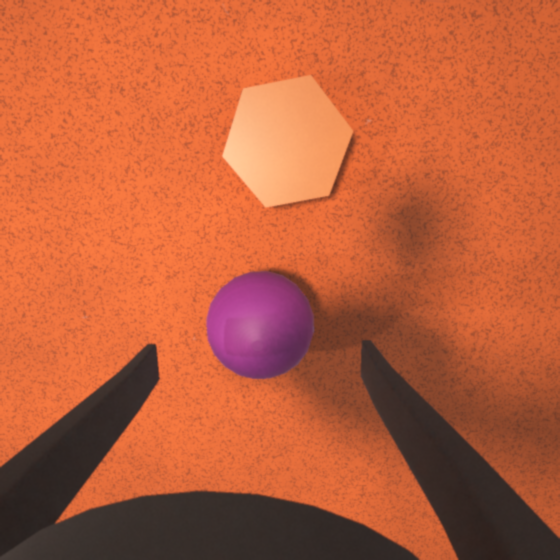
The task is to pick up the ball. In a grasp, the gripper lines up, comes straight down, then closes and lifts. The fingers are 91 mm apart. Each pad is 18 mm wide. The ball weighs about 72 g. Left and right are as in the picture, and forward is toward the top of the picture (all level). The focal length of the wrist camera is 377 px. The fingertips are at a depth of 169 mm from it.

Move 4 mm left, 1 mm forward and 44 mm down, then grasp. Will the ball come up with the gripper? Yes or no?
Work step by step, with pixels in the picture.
Open fingertips: (175, 325) and (336, 323)
Their height above the table: 35 mm
Way in: clear.
The fingers overlap it by 26 mm from their tips.
Width at the pads: 59 mm
Once gripped, the pads press on it about 10° from head-on.
Weight: about 72 g
Center of mass: (260, 324), 2 mm horizontally from the middle of where it's gripped
The pads can hold that.
Answer: Yes

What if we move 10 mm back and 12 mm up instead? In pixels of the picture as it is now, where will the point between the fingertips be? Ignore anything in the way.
(258, 394)

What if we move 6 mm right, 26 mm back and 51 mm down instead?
(274, 363)
